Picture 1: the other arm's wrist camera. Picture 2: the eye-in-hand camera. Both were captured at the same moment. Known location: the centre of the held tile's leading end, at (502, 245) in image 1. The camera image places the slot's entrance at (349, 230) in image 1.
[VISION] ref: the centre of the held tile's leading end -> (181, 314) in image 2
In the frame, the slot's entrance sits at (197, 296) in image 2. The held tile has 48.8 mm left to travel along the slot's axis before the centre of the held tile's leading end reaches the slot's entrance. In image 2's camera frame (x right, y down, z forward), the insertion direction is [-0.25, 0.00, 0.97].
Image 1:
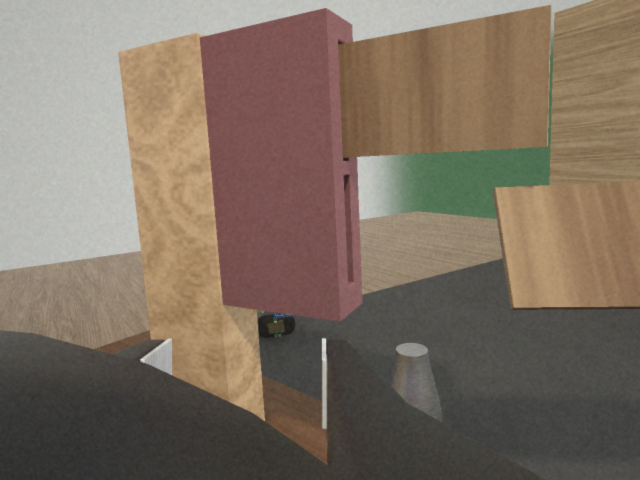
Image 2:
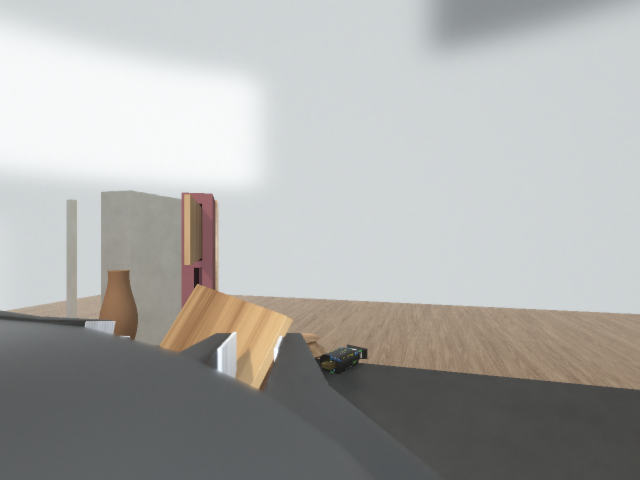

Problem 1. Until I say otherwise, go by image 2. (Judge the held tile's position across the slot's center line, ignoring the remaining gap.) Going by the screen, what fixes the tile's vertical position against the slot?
Bring it higher
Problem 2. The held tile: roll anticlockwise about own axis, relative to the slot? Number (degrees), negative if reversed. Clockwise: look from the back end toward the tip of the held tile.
-32
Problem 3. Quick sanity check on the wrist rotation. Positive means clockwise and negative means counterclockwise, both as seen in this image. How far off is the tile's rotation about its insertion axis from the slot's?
32°
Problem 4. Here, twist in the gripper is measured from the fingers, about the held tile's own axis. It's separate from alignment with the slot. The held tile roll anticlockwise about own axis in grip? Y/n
no
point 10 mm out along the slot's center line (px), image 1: (377, 231)
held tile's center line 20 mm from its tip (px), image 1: (577, 244)
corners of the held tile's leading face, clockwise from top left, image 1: (494, 187), (513, 307), (510, 309), (492, 192)
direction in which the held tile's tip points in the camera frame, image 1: [-0.99, 0.03, 0.13]
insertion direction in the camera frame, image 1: [-0.89, -0.02, 0.46]
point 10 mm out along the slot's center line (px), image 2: (196, 298)
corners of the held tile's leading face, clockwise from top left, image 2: (197, 283), (202, 286), (165, 347), (159, 345)
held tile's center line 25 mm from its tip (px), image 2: (194, 324)
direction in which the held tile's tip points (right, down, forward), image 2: [-0.57, 0.00, 0.82]
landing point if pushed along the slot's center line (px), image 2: (191, 299)
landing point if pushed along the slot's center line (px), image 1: (345, 239)
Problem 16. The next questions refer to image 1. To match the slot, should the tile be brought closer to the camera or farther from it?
Farther
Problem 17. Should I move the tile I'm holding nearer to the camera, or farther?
I should move it farther.
